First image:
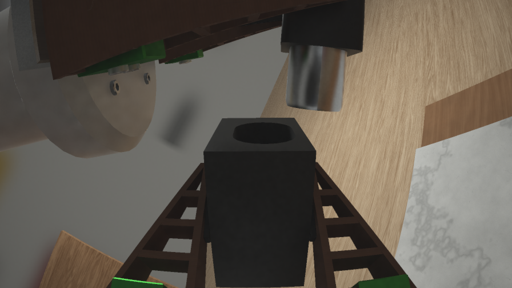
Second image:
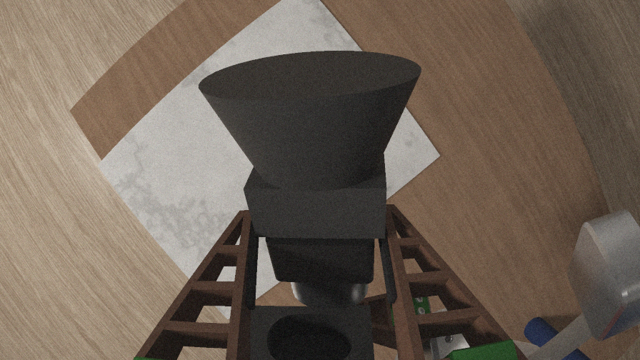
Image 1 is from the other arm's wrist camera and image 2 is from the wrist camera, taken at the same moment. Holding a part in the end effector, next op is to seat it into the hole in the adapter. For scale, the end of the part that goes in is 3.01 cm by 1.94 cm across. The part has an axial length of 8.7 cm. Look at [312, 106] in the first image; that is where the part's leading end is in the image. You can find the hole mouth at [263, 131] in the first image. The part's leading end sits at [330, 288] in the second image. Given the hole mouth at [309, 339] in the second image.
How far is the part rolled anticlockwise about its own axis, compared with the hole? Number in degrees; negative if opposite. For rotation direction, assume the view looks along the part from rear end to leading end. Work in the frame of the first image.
-5
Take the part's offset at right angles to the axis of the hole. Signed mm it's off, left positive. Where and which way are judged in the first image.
-18.0 mm
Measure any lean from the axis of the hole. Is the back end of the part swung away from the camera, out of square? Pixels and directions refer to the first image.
Yes
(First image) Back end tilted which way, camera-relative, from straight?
Away from the camera.
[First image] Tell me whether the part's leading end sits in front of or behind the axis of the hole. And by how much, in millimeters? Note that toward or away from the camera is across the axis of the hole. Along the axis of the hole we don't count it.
In front, 6.5 mm
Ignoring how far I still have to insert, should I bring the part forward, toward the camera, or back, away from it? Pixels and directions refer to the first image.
I should bring it back.
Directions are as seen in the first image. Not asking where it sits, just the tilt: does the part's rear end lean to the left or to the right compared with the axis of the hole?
Right
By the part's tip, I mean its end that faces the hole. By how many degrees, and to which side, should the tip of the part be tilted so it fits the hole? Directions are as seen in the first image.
4° to the right
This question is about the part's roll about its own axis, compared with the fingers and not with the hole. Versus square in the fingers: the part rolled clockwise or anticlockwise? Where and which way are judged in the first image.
Clockwise
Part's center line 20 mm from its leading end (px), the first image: [316, 51]
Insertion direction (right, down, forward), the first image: [0.01, 0.96, 0.28]
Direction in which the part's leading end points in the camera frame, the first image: [-0.07, 0.97, 0.23]
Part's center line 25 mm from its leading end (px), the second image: [325, 245]
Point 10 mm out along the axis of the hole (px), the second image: [308, 328]
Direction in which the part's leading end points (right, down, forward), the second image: [0.09, 0.81, 0.57]
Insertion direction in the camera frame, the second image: [0.03, 0.77, 0.64]
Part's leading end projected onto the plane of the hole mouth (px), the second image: [330, 303]
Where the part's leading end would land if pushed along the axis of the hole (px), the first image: [310, 136]
